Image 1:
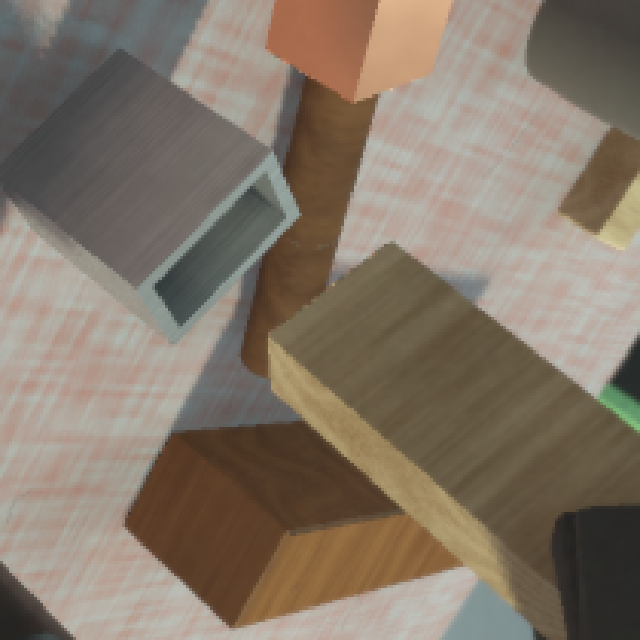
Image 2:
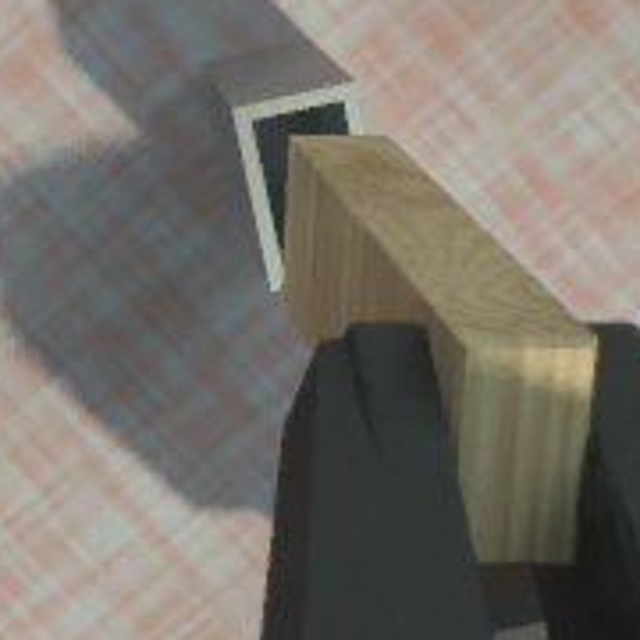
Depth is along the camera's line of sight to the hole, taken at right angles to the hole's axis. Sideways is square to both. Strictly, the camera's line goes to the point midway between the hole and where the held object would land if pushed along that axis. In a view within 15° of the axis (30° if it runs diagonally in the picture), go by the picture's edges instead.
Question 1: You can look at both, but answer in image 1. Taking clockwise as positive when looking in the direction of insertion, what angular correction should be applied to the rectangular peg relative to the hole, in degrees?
-14°
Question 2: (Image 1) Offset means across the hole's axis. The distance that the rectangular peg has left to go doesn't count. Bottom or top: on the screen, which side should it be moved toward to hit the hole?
bottom
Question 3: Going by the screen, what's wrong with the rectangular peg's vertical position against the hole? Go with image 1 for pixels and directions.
It's high
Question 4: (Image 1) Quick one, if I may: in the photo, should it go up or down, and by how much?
Down, 1.3 mm
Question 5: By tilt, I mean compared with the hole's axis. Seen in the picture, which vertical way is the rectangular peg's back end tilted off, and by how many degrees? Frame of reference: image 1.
Down, 3°
